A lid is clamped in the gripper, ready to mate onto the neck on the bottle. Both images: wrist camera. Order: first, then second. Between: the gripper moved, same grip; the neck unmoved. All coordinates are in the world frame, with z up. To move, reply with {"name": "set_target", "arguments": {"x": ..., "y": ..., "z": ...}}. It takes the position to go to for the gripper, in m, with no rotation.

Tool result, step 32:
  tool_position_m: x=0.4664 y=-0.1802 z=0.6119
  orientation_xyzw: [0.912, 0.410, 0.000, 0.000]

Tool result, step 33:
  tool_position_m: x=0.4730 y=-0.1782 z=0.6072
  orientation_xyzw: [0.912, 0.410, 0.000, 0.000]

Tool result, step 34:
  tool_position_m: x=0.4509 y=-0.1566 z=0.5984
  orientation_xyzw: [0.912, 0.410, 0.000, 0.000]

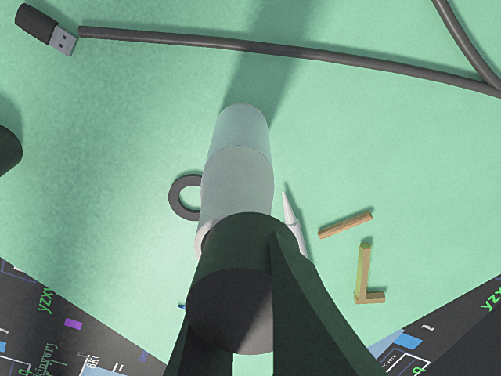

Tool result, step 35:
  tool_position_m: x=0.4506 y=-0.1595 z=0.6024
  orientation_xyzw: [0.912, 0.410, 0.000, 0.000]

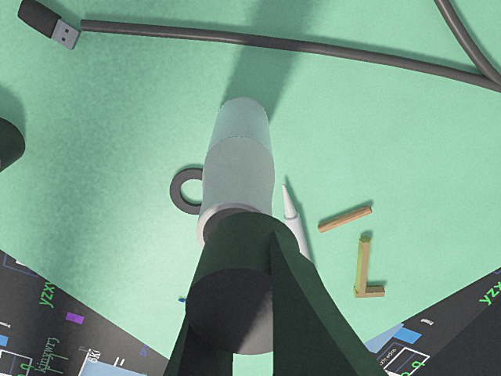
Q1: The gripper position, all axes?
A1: x=0.4506 y=-0.1595 z=0.6024

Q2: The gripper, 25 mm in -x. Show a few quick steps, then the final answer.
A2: Now at x=0.4506 y=-0.1595 z=0.6024
Move by x=-0.0250 y=0.0000 z=0.0000
x: 0.4506 - 0.0250 = 0.4256
y: -0.1595 + 0.0000 = -0.1595
z: 0.6024 + 0.0000 = 0.6024
Answer: {"name": "set_target", "arguments": {"x": 0.4256, "y": -0.1595, "z": 0.6024}}
